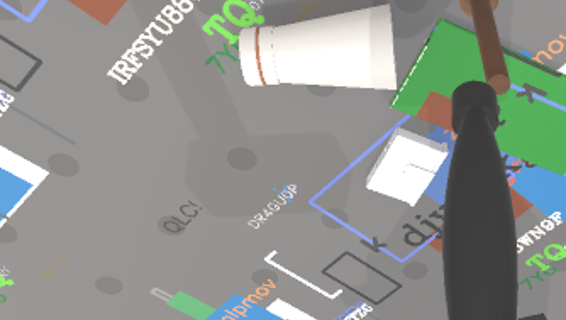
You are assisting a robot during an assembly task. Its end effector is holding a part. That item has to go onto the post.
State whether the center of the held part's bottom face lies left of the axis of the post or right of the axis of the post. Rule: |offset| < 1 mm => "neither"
Left
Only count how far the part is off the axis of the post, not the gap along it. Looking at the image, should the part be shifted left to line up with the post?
No
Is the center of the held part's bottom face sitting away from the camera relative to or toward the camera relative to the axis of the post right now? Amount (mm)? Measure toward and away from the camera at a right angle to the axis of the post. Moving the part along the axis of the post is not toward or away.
5 mm toward
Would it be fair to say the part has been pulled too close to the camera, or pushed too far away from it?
pulled
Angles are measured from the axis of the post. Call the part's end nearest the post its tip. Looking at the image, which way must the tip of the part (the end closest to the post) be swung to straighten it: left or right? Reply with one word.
left
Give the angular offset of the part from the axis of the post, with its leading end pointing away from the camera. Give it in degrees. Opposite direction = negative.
-3
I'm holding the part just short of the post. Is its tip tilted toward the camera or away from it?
Toward the camera.
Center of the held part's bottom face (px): (474, 98)
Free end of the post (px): (498, 84)
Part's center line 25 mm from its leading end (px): (477, 174)
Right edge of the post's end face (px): (510, 82)
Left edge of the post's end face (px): (487, 87)
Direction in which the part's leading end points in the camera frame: [-0.02, -0.72, 0.70]
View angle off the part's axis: 38°
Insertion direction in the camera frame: [-0.10, -0.66, 0.74]
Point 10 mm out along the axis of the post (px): (504, 108)
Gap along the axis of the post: 11 mm
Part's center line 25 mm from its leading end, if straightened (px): (487, 166)
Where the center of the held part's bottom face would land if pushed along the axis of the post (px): (469, 73)
